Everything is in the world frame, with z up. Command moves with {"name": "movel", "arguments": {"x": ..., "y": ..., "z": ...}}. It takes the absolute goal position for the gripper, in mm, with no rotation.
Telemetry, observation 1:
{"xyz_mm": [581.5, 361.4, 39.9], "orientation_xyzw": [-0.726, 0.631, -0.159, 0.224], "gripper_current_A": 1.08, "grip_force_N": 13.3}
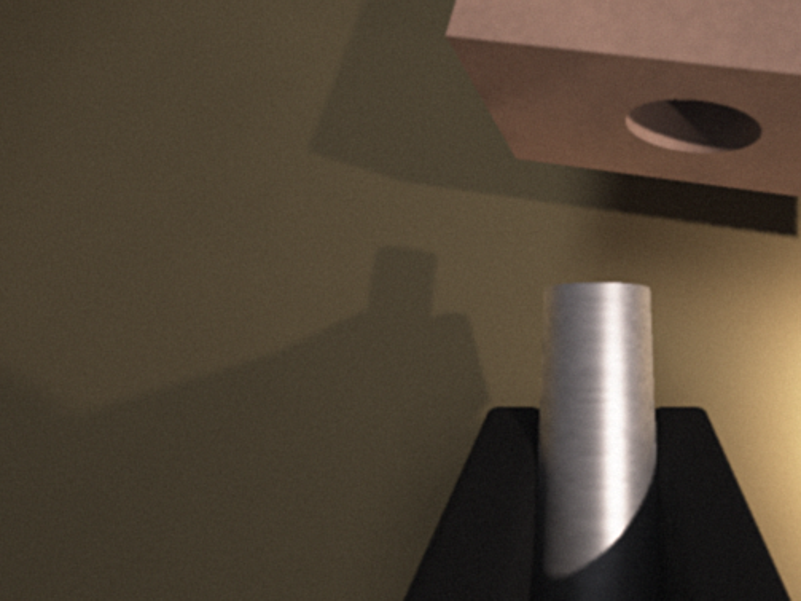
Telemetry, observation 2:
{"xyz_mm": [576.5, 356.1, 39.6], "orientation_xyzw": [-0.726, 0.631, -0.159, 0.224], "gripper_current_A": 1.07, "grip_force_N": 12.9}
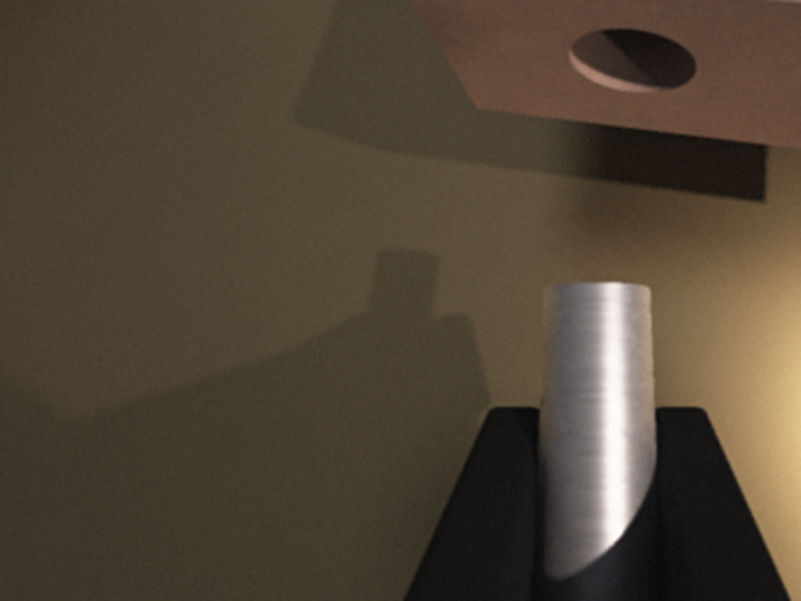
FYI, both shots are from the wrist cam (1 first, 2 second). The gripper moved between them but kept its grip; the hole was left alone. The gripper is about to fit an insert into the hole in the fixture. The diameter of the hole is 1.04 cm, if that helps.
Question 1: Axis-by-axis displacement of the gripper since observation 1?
[-5.0, -5.3, -0.3]
